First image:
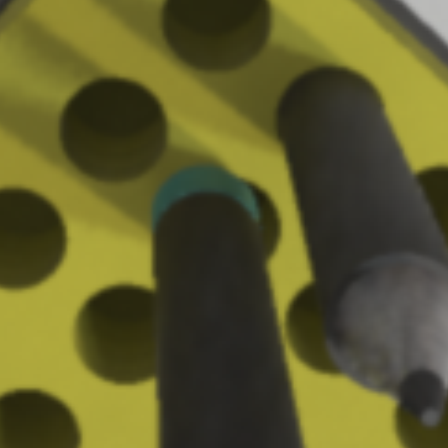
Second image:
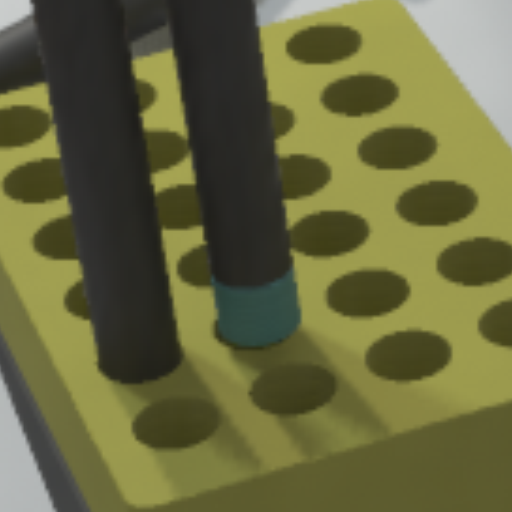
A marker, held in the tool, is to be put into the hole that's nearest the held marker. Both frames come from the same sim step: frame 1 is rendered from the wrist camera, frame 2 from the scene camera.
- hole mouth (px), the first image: (226, 228)
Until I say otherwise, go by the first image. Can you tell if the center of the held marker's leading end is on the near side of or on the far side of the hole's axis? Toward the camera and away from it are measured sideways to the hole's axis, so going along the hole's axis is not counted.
near side
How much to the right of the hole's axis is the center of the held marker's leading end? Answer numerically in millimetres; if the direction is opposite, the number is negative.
-3.2
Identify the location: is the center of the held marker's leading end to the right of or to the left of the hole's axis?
left
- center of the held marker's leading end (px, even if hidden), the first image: (203, 213)
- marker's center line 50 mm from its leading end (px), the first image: (218, 342)
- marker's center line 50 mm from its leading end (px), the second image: (224, 92)
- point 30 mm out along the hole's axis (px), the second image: (234, 190)
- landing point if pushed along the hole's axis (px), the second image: (262, 338)
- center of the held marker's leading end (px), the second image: (260, 326)
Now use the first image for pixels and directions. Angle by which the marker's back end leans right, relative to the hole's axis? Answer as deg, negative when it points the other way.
1
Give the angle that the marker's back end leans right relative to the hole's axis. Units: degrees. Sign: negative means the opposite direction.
1
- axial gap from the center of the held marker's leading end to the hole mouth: 2.8 mm
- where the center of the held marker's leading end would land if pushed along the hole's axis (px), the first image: (203, 207)
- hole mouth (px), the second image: (254, 325)
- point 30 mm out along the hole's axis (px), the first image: (233, 297)
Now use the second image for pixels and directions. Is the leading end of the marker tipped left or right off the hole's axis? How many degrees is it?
0°
